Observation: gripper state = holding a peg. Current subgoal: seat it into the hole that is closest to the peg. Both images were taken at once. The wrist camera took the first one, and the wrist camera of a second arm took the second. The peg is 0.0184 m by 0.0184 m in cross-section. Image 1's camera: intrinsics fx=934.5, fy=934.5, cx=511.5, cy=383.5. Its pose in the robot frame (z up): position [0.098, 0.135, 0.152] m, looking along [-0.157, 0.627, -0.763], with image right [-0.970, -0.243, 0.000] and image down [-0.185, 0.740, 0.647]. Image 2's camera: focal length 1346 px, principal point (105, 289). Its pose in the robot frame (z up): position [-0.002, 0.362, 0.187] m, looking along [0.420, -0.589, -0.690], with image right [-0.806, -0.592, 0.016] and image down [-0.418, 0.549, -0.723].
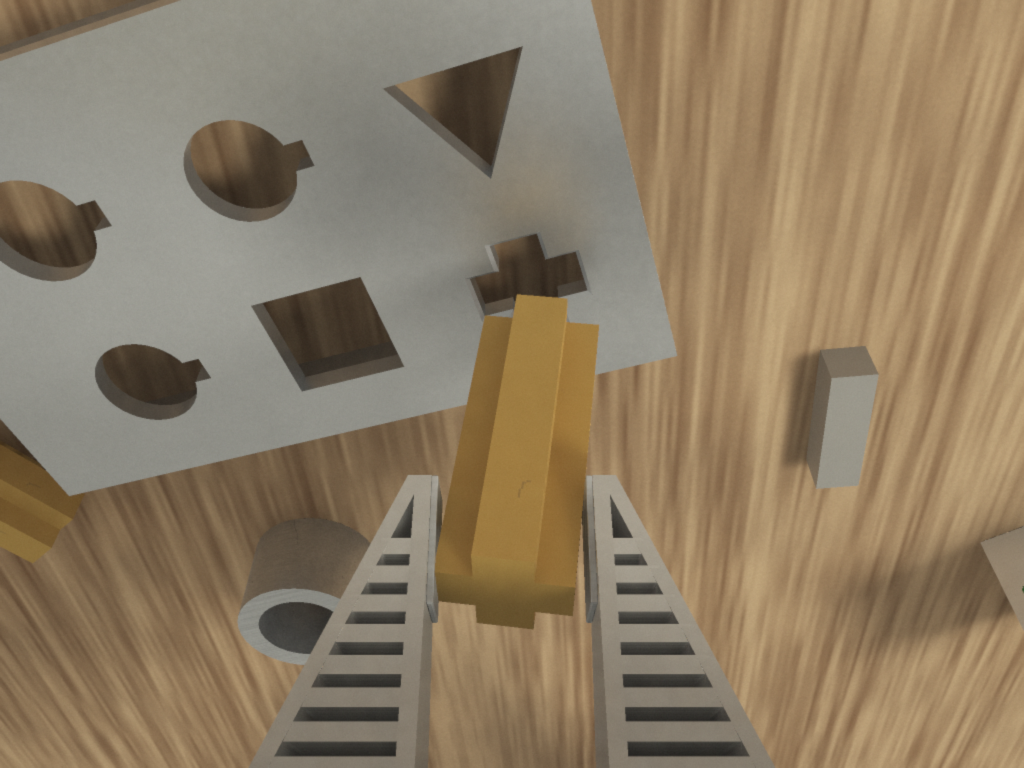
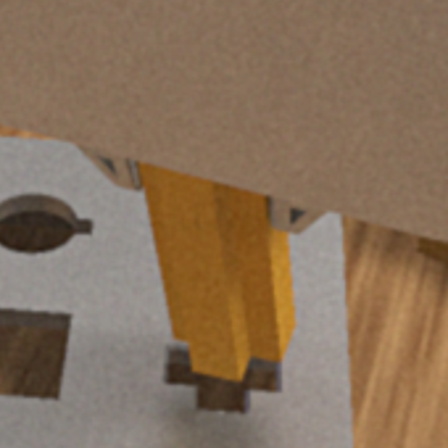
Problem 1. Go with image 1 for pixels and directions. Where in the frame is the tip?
(541, 337)
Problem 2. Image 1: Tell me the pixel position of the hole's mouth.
(529, 286)
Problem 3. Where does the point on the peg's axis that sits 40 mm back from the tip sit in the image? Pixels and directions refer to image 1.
(510, 549)
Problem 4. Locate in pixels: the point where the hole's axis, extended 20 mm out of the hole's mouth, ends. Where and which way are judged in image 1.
(530, 360)
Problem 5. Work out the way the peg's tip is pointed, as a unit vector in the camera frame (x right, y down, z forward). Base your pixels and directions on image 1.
[0.13, -0.76, 0.64]
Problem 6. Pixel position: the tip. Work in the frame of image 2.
(234, 332)
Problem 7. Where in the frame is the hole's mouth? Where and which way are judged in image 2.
(222, 367)
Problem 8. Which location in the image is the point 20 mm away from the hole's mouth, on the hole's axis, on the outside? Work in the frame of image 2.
(231, 282)
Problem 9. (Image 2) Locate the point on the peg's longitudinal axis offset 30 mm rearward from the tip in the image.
(216, 205)
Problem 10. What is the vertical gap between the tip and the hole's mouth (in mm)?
11.4 mm
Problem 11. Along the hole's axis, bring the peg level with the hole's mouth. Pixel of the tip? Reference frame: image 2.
(229, 379)
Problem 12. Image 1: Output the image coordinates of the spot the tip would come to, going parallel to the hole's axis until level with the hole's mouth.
(539, 297)
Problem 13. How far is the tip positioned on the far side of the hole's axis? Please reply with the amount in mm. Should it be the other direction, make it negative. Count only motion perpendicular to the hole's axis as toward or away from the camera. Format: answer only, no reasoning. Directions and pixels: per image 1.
2.2
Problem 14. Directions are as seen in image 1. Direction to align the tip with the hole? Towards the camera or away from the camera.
towards
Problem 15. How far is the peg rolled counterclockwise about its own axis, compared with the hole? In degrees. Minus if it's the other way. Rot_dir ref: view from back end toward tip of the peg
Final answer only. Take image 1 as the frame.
-16.9
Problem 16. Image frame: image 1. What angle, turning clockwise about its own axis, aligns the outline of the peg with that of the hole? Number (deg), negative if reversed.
-16.9
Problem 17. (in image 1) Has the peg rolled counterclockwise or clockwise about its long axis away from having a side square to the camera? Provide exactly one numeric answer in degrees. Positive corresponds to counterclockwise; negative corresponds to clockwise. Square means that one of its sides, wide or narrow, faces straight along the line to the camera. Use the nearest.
4.9
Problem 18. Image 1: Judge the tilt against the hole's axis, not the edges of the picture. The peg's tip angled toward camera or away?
toward
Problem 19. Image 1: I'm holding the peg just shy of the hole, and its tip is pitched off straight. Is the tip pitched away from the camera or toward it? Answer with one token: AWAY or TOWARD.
TOWARD
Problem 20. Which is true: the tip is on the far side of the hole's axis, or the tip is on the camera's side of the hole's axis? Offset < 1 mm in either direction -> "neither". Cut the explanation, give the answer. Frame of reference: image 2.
camera's side
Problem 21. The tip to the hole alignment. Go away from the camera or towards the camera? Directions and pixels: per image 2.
away
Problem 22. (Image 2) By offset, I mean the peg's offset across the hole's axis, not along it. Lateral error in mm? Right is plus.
1.3 mm
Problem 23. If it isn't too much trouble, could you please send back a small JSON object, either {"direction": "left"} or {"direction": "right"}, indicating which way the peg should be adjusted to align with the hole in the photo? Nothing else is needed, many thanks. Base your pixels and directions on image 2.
{"direction": "left"}
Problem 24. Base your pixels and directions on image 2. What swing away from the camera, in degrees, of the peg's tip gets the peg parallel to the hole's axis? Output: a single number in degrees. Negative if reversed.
-7.3
